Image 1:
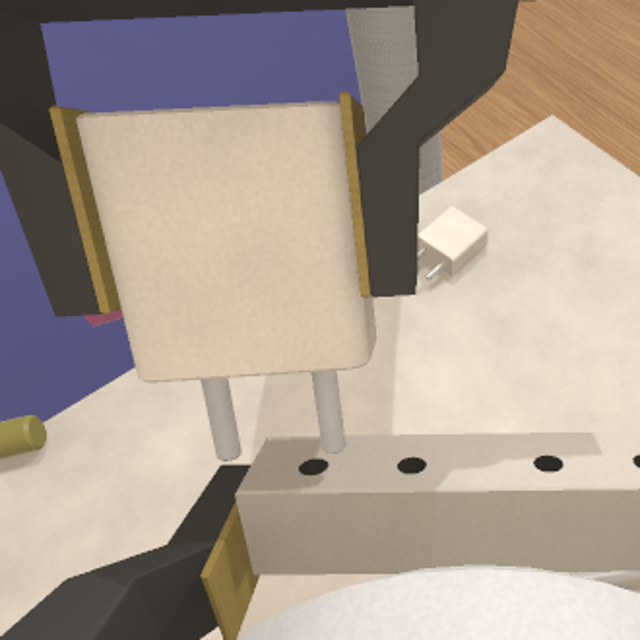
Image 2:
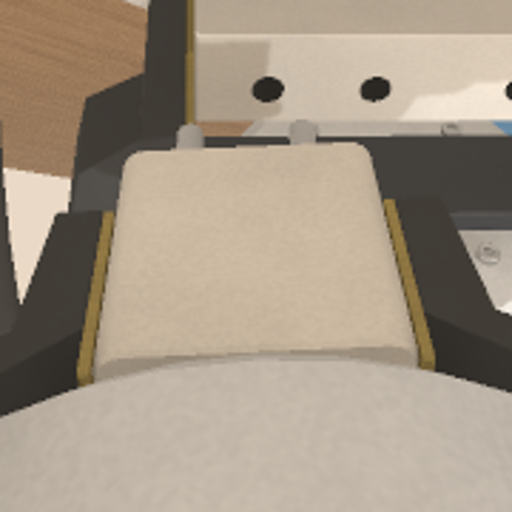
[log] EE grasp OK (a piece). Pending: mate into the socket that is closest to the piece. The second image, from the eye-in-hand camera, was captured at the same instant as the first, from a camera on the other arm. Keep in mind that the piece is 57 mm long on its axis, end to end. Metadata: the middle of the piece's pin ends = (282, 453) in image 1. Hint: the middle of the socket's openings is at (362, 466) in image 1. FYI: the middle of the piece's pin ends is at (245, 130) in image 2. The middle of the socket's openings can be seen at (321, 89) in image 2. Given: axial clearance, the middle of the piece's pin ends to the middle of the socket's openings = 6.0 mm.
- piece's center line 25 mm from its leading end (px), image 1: (260, 320)
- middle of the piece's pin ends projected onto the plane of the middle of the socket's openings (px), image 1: (287, 480)
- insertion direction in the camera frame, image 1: [0.02, 0.90, 0.44]
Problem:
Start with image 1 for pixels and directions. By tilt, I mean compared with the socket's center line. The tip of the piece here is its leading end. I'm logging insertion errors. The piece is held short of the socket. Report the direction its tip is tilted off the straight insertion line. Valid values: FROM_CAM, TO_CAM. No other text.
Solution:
TO_CAM
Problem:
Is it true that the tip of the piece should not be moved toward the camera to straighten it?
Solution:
Yes
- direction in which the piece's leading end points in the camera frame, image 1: [0.05, 0.94, 0.33]
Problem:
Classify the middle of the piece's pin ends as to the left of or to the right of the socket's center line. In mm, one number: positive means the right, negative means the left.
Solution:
-14.2
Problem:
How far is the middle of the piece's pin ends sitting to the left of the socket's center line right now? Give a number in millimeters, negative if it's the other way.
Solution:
14.2
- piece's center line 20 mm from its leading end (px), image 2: (248, 204)
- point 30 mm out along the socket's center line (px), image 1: (345, 320)
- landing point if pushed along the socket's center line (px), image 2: (244, 108)
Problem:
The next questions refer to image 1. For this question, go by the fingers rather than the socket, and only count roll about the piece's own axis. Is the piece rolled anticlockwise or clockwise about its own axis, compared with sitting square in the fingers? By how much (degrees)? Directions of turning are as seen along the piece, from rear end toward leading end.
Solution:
0.0°
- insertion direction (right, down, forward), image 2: [-0.05, -0.63, 0.77]
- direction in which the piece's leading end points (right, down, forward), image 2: [-0.03, -0.53, 0.85]
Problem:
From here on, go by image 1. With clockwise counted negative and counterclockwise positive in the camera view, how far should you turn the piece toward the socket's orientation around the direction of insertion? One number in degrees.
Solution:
-4.0°
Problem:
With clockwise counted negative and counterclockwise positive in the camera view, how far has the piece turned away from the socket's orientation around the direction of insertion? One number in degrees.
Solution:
+4.0°
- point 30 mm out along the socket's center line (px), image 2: (345, 216)
